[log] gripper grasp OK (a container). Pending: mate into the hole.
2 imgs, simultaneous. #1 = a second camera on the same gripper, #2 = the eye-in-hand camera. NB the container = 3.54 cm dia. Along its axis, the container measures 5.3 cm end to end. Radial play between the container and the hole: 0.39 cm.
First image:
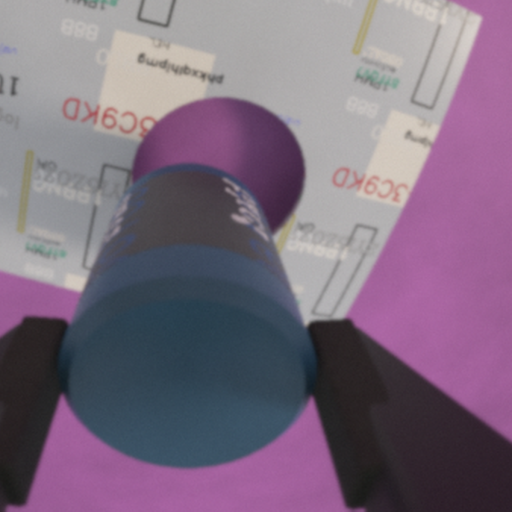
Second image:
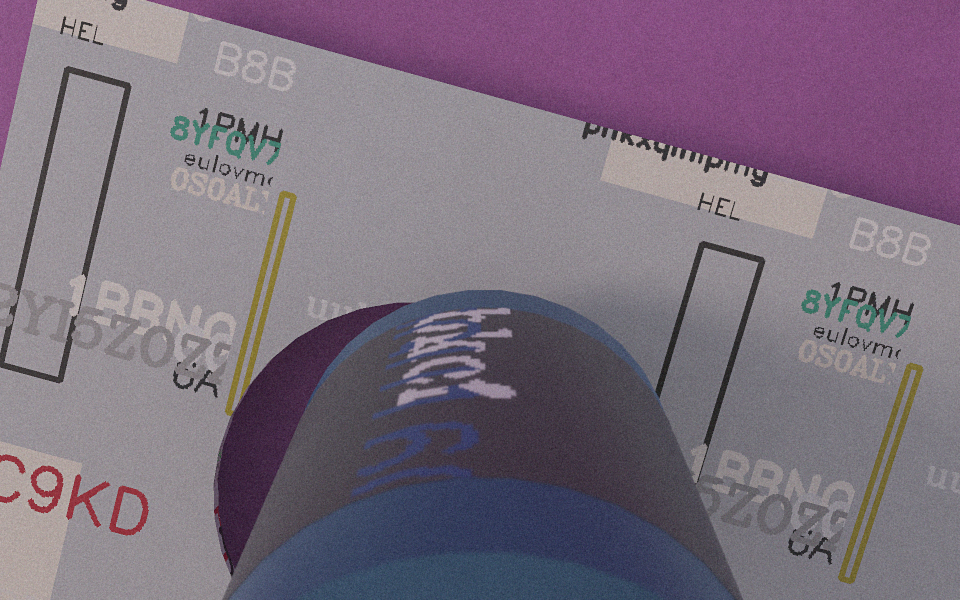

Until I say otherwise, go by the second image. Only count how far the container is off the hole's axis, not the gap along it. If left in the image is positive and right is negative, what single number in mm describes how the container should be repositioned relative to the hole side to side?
+6.3 mm
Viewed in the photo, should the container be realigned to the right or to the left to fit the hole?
Left
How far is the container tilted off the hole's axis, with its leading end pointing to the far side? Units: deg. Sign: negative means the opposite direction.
-8
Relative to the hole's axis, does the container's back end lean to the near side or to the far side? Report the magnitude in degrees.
far side, 8°
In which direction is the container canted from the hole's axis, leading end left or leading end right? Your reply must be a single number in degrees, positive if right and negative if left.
-2
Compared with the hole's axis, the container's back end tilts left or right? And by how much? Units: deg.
right, 2°
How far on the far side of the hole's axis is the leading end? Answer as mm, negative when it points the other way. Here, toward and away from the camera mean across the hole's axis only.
-8.7
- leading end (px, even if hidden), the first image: (188, 235)
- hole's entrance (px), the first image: (219, 182)
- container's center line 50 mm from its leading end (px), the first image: (187, 381)
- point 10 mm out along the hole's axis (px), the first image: (222, 202)
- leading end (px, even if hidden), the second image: (484, 462)
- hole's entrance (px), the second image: (414, 502)
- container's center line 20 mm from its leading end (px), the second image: (483, 564)
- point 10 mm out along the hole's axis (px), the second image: (407, 532)
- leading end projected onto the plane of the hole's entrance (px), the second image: (485, 433)
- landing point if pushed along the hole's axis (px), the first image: (188, 209)
